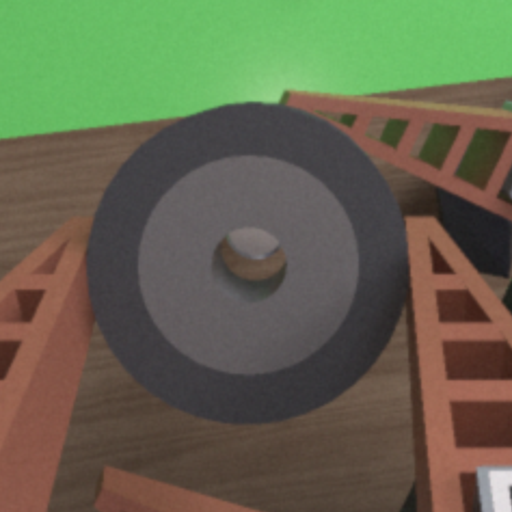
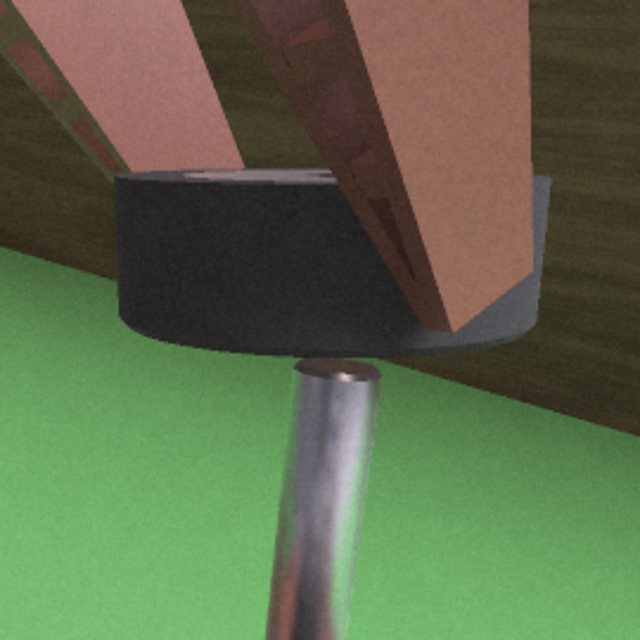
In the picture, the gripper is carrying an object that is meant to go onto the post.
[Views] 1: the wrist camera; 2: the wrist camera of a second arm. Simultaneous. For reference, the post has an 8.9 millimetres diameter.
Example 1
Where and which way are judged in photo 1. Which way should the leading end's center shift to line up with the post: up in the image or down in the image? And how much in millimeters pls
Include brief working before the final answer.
Leading end at [255, 246], post at [256, 228]
Gap along the axis ≈ 4.3 mm
Pushed straight on, it lands at [255, 243]
Its miss has a component of 15.0 px down in the image
Scale that way ≈ 7.15 px/mm
Offset = 15.0 / 7.15 = 2.1 mm
Final answer: up, 2.1 mm
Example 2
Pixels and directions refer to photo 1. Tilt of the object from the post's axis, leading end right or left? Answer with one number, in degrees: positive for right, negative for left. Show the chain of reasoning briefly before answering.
Leading end at [255, 246]
10 mm back along its center line: [250, 260]
If it were straight, that would be at [253, 254]
The difference has a component of 3.3 px left
At about 7.99 px/mm, that's 3.3 / 7.99 = 0.4 mm
Its rear end leans asin(0.4 / 10) = 2° that way, so its leading end points right
Final answer: +2
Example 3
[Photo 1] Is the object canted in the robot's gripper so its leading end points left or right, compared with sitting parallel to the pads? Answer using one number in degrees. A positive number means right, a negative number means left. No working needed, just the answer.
-2
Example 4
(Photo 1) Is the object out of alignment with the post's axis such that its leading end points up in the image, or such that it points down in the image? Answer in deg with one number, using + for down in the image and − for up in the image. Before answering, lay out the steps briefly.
Leading end at [255, 246]
10 mm back along its center line: [250, 260]
If it were straight, that would be at [253, 254]
The difference has a component of 5.5 px down in the image
At about 7.99 px/mm, that's 5.5 / 7.99 = 0.7 mm
Its rear end leans asin(0.7 / 10) = 4° that way, so its leading end points up in the image
Final answer: -4
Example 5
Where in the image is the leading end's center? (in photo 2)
[324, 320]
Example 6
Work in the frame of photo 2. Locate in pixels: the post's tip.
[338, 365]
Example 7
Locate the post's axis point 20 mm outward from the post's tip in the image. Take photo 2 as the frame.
[364, 149]
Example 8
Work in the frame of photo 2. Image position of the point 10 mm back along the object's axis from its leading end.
[327, 212]
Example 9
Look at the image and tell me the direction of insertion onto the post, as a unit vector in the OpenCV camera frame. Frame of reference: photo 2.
[-0.08, 0.92, 0.37]
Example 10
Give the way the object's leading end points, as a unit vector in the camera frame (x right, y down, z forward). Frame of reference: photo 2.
[0.00, 0.93, 0.37]
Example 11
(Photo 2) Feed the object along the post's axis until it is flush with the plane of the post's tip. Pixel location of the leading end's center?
[319, 365]
